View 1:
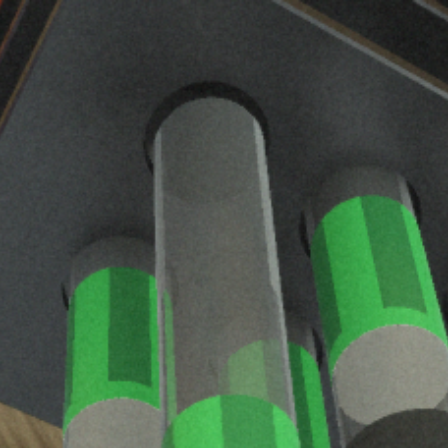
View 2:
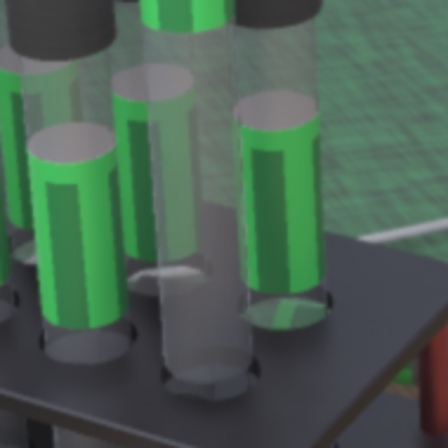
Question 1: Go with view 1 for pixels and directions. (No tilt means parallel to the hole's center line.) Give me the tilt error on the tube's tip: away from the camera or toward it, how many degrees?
Toward the camera, 3°
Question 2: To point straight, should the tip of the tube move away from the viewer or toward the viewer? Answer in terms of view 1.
away
